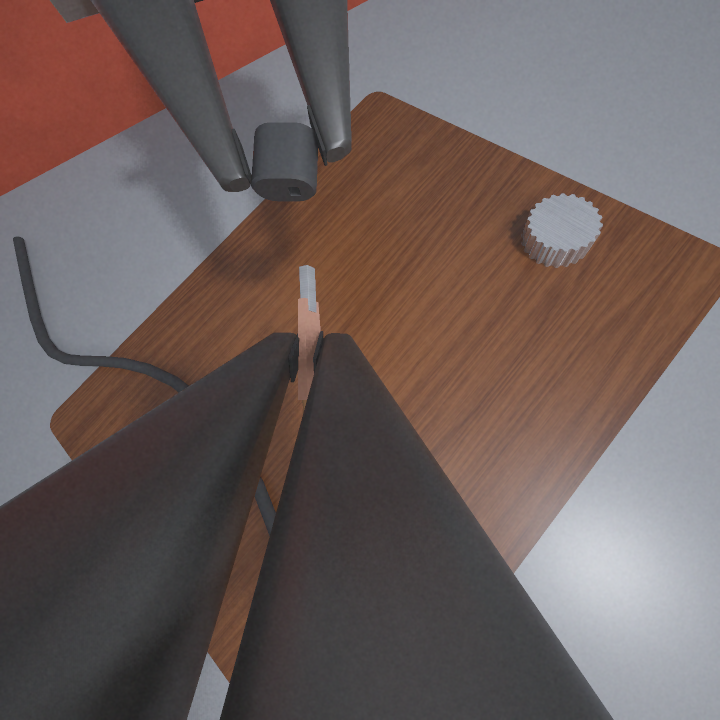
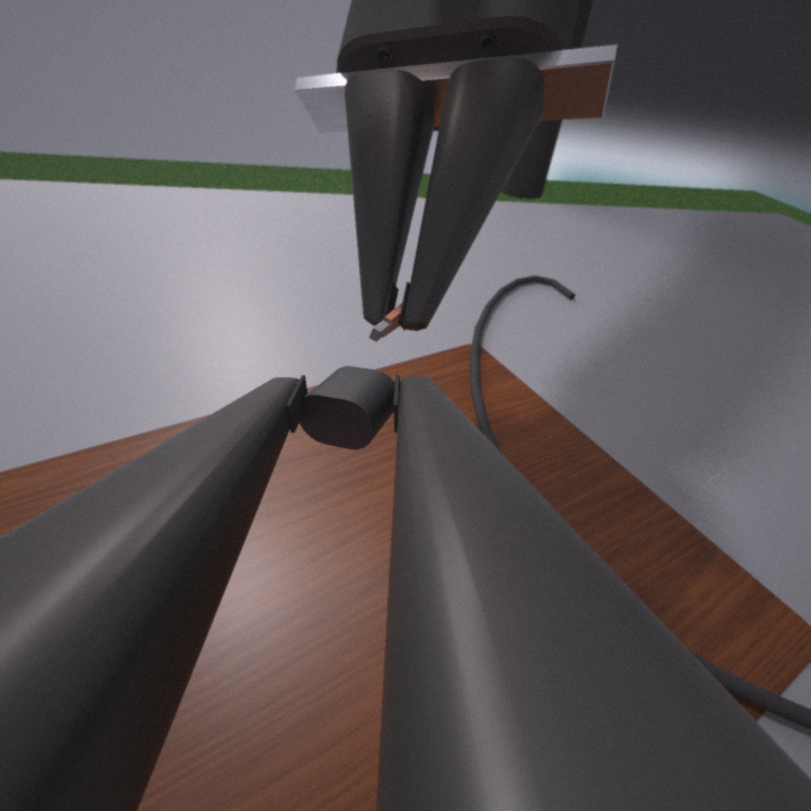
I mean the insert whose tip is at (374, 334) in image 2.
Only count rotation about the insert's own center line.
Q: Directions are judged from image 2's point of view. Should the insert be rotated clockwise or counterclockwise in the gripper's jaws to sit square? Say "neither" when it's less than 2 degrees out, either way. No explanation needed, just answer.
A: Counterclockwise
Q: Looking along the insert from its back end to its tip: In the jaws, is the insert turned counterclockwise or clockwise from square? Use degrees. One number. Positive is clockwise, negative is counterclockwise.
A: -25
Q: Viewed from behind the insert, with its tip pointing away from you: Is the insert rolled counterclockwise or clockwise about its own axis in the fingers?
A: Counterclockwise
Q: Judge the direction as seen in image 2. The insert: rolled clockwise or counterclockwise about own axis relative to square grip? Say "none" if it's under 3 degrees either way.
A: Clockwise
